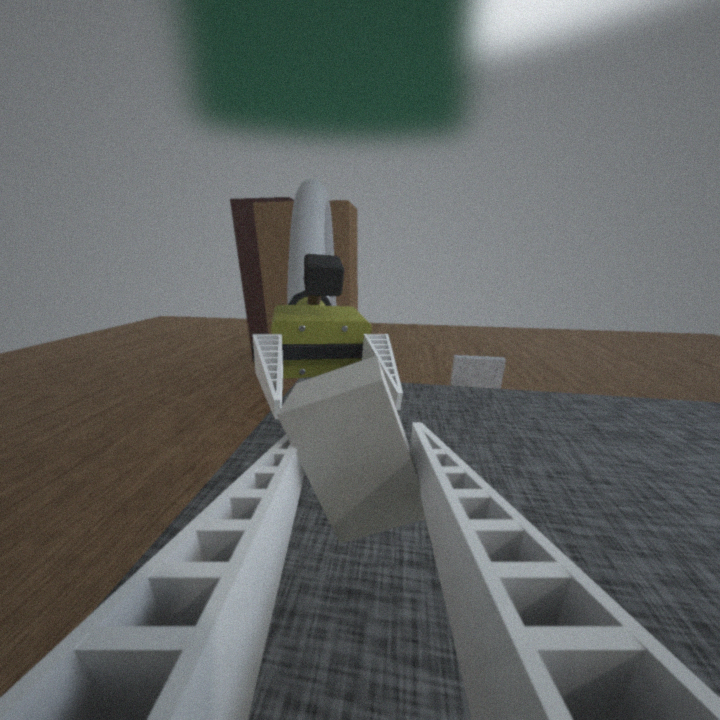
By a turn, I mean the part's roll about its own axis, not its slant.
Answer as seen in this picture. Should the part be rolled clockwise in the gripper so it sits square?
yes

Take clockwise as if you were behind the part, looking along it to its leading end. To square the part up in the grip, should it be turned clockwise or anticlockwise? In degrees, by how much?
clockwise, 20 degrees

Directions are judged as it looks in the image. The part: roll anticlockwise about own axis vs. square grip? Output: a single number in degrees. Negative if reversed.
20
